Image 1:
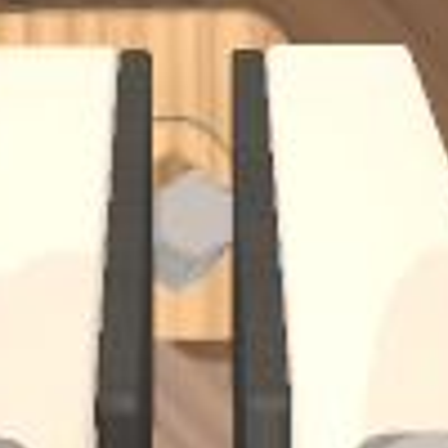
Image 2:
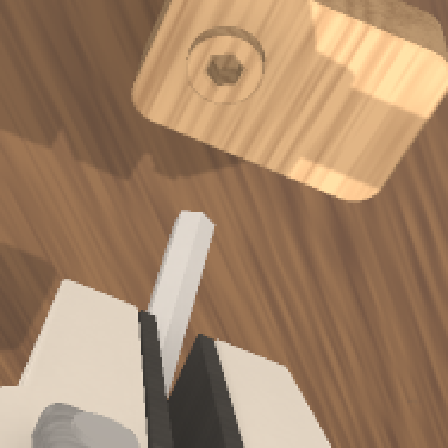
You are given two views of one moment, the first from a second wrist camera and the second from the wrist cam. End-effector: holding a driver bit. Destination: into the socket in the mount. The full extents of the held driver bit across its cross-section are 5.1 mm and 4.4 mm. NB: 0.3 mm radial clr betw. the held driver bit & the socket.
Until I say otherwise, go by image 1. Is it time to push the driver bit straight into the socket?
Not yet. Tilt the driver bit's tail end 2 degrees left and 12 degrees down in the image, pivoting on its tip. Move the driver bit 0.8 mm left. Then push it straight in.
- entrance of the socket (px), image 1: (171, 186)
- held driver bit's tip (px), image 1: (177, 256)
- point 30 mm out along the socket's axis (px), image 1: (167, 234)
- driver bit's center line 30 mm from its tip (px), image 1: (192, 221)
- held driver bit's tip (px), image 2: (195, 222)
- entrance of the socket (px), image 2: (224, 72)
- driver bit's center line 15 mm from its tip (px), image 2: (167, 317)
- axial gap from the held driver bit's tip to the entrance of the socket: 40.0 mm
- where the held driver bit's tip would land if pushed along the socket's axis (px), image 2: (219, 69)
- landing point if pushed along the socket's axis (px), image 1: (180, 188)
